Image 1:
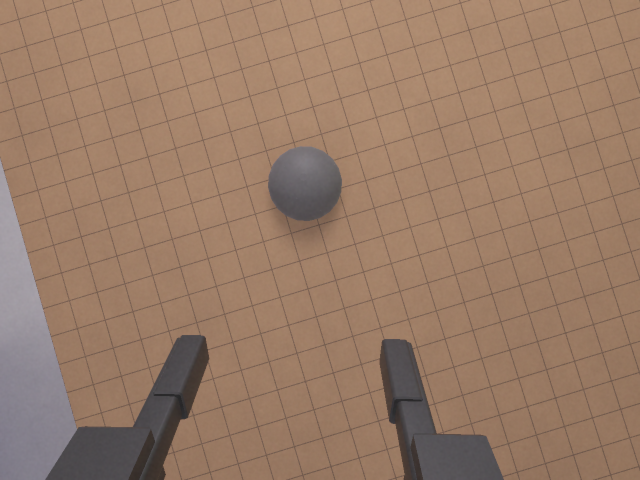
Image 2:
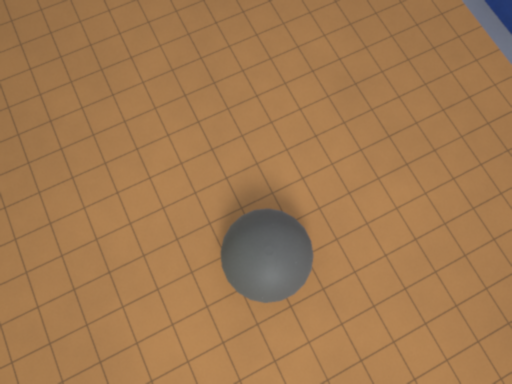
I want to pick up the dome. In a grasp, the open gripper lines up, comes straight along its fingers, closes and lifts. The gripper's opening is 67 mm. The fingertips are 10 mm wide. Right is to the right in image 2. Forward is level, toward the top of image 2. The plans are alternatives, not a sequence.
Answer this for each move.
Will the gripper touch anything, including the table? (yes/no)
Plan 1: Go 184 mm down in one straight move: yes
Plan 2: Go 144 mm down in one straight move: no
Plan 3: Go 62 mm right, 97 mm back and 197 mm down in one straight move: yes
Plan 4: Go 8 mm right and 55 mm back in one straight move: no
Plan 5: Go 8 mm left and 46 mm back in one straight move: no
